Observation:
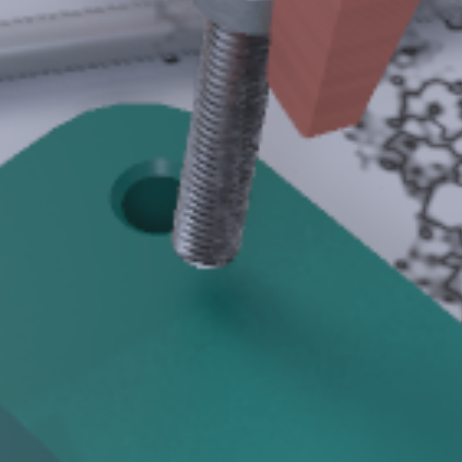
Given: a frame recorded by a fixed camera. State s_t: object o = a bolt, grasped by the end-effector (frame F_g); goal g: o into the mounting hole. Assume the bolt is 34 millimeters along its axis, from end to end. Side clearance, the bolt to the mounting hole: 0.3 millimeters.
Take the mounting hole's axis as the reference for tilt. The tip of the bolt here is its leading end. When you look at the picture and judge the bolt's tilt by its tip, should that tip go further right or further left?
The tip should go further right.
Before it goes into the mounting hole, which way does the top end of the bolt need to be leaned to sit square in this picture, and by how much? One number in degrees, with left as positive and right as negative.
6.3°
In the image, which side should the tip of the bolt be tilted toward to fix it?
Right
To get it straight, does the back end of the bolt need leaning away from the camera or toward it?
Toward the camera
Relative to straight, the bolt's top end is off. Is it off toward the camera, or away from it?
away
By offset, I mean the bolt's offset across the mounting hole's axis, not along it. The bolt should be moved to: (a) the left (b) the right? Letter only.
a
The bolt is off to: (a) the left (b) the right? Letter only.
b
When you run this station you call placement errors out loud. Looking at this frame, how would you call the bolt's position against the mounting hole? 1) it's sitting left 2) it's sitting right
2
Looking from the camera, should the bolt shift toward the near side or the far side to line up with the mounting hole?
Far side
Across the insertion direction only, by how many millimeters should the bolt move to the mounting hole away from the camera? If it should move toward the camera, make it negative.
+8.5 mm
